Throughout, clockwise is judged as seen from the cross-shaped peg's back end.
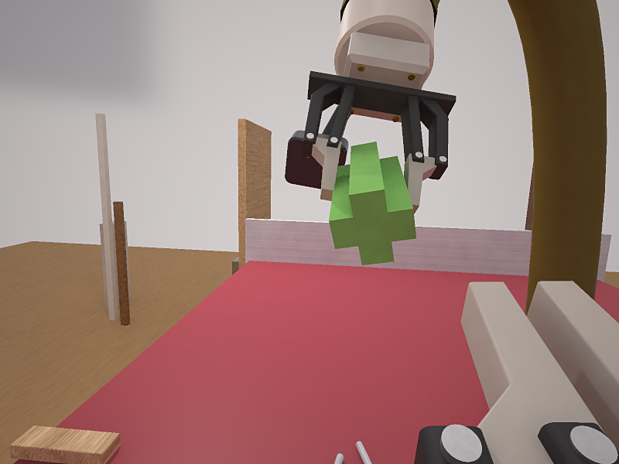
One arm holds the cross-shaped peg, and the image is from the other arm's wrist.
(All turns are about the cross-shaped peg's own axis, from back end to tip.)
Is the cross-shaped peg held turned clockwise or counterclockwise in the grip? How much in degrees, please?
clockwise, 21°
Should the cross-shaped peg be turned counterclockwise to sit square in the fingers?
yes
